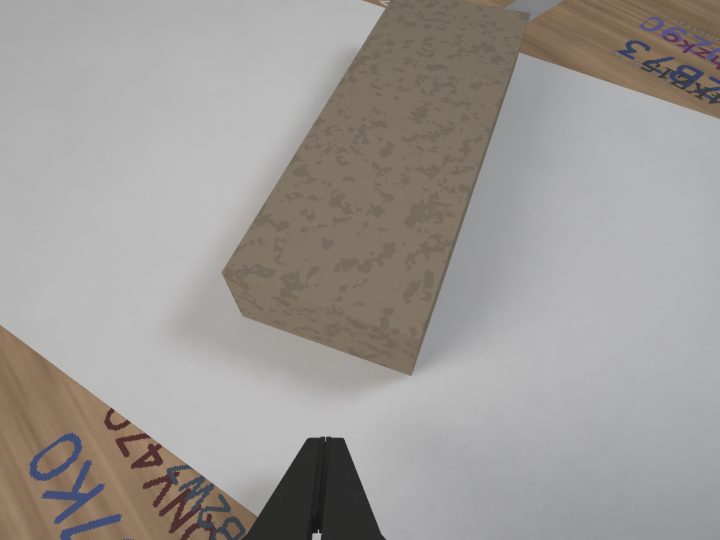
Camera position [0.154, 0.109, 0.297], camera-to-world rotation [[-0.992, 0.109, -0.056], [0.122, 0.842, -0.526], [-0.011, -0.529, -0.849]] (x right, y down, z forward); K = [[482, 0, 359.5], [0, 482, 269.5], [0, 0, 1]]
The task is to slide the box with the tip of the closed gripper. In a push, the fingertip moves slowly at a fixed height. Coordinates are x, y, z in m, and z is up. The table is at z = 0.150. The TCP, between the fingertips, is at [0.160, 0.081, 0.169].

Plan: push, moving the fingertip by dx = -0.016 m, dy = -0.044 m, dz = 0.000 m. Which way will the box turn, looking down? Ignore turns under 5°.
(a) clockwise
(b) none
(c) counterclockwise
b
